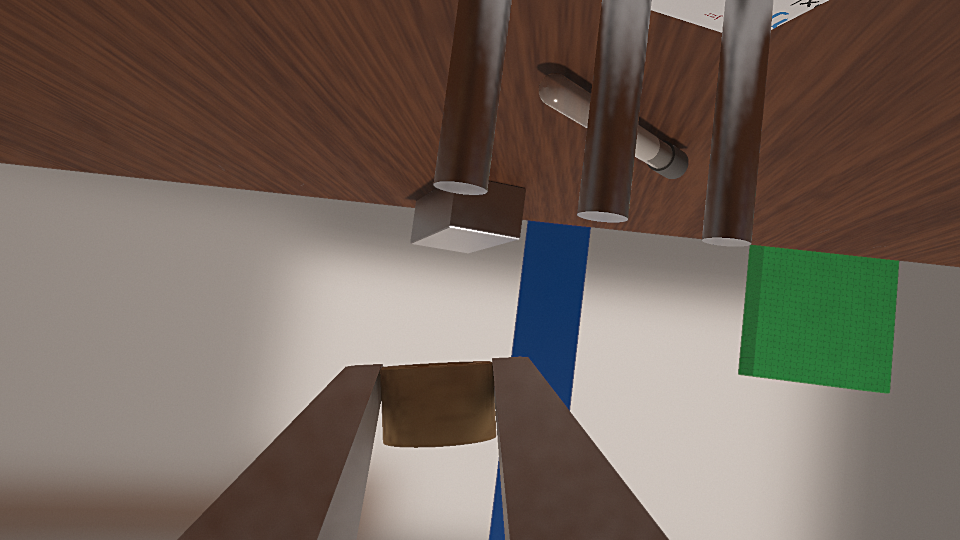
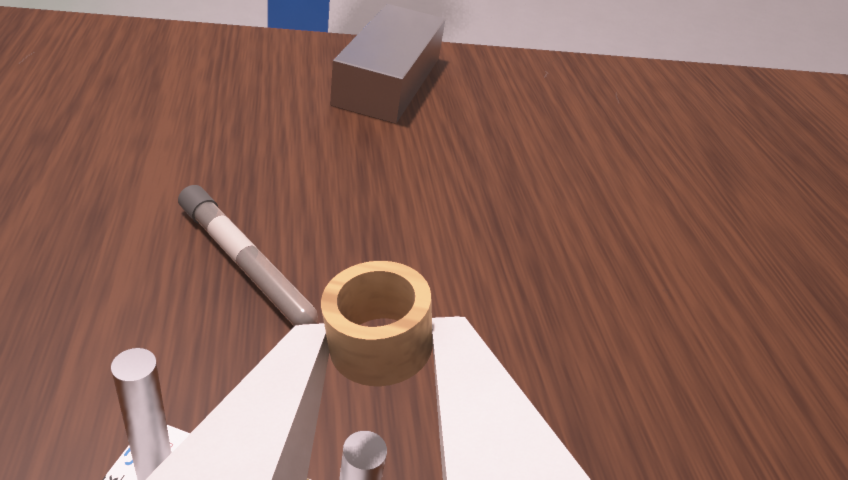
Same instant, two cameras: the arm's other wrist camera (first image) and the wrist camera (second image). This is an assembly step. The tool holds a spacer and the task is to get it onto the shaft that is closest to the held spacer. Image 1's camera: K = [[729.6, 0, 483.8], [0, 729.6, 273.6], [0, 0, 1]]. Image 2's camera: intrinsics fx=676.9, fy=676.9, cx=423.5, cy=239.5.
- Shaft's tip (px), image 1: (460, 188)
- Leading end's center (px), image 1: (436, 364)
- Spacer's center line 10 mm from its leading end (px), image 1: (439, 418)
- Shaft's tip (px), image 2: (365, 449)
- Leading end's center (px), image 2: (381, 345)
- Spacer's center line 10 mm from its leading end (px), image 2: (377, 311)
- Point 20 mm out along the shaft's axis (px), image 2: (373, 397)
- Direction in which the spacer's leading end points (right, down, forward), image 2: [0.03, 0.76, 0.65]
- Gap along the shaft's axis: 33 mm
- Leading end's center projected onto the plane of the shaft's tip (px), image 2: (366, 437)
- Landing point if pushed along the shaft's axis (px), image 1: (459, 191)
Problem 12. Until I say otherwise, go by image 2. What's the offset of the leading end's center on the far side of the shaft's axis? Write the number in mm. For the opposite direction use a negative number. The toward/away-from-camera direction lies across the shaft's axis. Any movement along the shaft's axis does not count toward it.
3
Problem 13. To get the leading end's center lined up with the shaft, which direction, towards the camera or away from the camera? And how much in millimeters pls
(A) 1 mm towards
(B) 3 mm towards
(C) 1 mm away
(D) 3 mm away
B
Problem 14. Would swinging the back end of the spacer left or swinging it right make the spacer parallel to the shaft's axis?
Right
